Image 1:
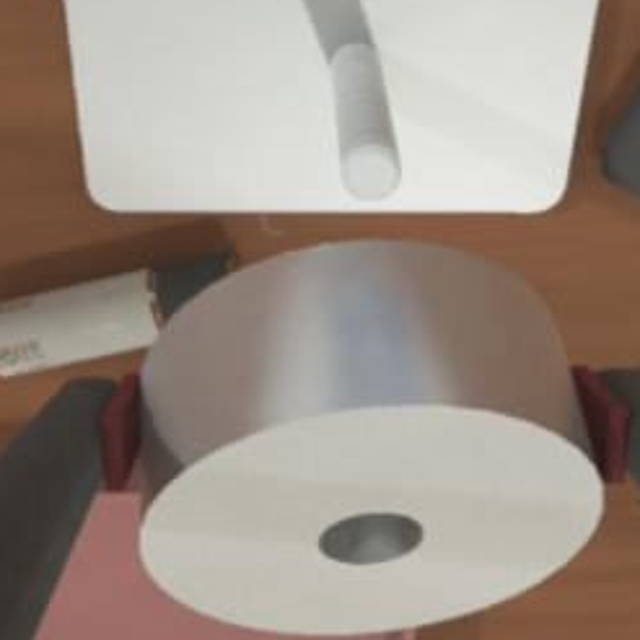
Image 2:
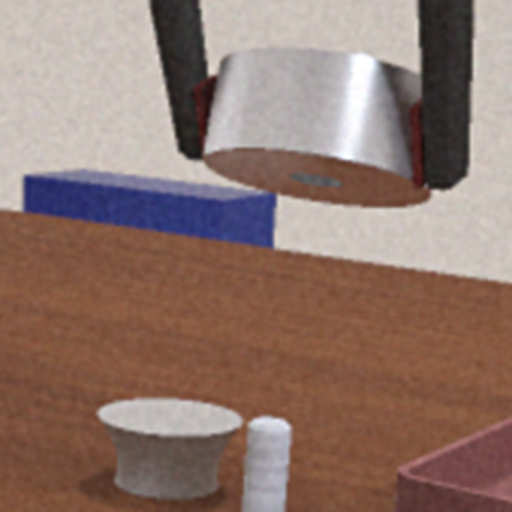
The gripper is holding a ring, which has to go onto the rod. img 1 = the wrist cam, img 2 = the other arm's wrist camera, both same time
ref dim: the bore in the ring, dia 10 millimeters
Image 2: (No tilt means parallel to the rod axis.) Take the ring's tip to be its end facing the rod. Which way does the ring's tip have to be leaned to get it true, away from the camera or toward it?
Away

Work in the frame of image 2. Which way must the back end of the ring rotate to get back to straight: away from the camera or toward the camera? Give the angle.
Toward the camera, 17.0°

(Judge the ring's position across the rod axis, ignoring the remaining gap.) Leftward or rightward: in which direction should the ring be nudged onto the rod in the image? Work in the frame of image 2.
Leftward

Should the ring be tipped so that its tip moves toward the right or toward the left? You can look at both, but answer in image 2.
Its tip should move toward the right.

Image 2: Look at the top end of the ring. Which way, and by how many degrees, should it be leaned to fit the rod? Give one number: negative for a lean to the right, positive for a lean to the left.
+5.4°

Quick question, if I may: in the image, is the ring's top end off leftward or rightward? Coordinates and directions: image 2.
It is off 5.4° rightward.

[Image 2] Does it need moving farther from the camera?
Yes.

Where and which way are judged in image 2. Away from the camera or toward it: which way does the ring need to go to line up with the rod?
away
